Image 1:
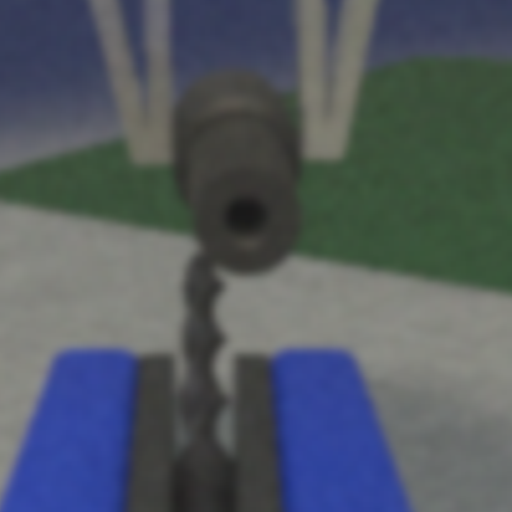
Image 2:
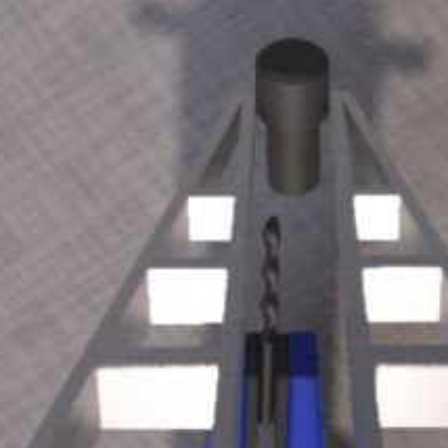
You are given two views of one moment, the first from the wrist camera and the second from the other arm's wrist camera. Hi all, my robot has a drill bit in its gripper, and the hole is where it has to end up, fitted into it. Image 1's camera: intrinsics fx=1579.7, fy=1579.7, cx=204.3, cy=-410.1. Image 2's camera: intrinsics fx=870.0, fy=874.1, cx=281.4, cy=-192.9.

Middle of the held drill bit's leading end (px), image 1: (204,270)
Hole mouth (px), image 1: (247,221)
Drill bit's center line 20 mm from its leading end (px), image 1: (204,405)
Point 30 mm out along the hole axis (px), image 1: (279,401)
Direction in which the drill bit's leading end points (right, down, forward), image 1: [0.00, 0.00, 1.00]
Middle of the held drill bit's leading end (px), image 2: (271,222)
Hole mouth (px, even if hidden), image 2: (293,176)
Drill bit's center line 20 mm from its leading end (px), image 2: (268,308)
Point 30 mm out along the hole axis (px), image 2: (294,311)
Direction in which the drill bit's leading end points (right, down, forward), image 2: [0.03, -0.94, -0.34]
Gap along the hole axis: 9.7 mm
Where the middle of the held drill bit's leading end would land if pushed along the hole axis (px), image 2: (270,177)
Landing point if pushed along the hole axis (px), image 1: (200,222)
